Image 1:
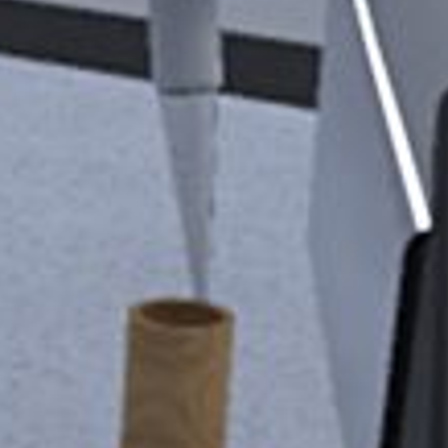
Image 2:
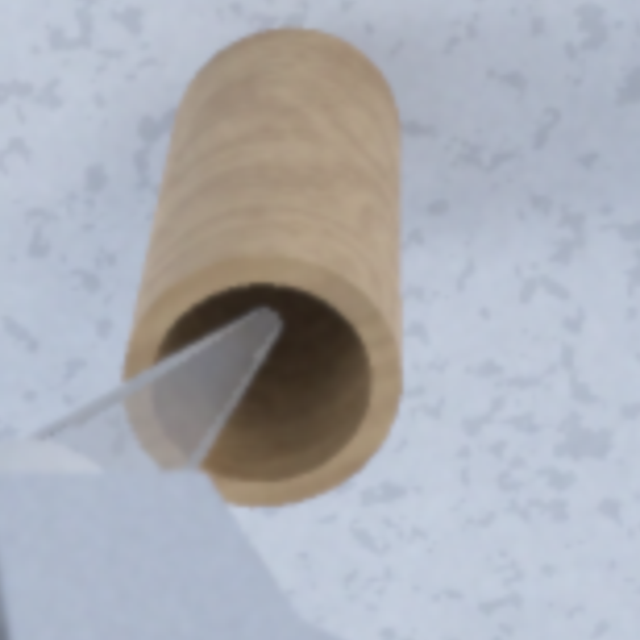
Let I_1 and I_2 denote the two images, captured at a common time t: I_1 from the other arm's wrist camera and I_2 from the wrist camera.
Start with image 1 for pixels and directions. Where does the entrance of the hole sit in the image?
(181, 314)
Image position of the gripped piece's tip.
(202, 307)
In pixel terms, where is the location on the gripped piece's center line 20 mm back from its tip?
(194, 183)
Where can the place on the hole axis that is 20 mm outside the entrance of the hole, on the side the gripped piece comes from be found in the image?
(188, 193)
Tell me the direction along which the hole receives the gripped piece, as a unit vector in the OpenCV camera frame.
[-0.04, 0.97, 0.25]
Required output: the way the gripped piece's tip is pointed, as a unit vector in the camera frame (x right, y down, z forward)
[0.06, 1.00, -0.02]
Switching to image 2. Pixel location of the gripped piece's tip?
(265, 323)
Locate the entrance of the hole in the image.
(260, 385)
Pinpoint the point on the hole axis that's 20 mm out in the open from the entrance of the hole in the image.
(245, 536)
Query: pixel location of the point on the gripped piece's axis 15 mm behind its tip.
(180, 405)
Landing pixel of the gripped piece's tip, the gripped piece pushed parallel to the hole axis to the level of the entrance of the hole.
(265, 320)
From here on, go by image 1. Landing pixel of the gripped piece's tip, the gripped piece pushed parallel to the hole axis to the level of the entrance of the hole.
(202, 310)
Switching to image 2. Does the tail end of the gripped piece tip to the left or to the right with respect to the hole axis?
left
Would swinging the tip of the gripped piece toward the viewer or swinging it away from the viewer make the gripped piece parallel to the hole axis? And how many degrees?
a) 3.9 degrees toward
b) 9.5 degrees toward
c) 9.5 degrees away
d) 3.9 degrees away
a
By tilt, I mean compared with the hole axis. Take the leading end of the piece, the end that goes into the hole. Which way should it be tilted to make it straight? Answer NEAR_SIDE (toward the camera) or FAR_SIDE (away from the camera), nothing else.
NEAR_SIDE
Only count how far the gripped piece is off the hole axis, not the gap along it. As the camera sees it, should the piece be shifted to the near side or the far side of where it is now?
the far side
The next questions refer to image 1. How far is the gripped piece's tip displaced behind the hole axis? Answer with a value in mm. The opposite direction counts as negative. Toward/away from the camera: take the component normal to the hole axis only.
3
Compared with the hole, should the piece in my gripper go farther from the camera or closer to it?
It should go closer to the camera.
